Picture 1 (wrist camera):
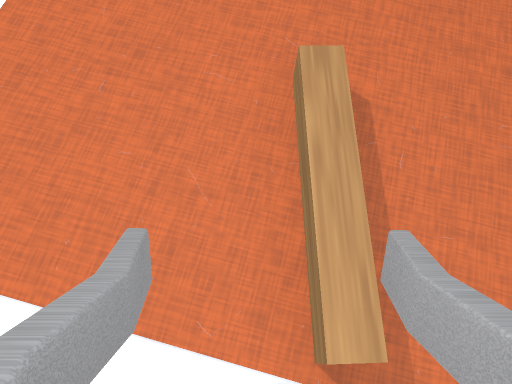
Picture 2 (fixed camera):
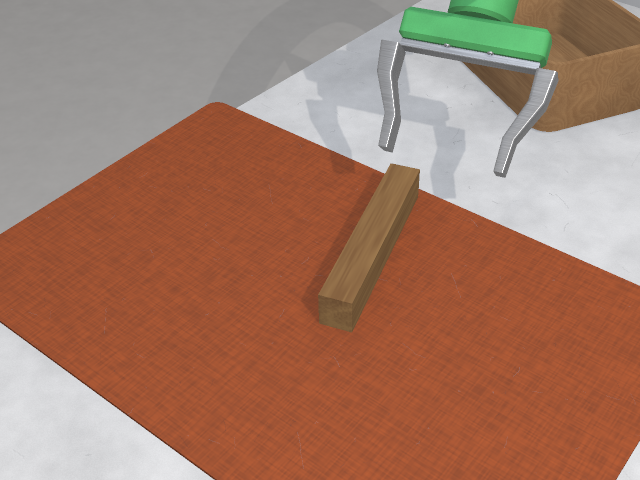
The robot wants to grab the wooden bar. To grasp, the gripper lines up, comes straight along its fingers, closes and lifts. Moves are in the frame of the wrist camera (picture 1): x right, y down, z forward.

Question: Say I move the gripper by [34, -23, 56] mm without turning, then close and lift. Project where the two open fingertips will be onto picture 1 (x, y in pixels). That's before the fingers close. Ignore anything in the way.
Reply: [248, 191] and [416, 193]

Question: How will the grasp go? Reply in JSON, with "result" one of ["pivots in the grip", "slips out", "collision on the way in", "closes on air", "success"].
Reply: {"result": "success"}

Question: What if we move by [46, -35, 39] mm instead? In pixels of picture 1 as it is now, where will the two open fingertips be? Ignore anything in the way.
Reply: [275, 164] and [458, 166]

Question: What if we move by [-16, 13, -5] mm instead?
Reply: [98, 296] and [341, 296]

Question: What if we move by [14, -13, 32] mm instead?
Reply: [201, 213] and [392, 215]

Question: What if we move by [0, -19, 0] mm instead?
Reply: [150, 201] and [384, 203]
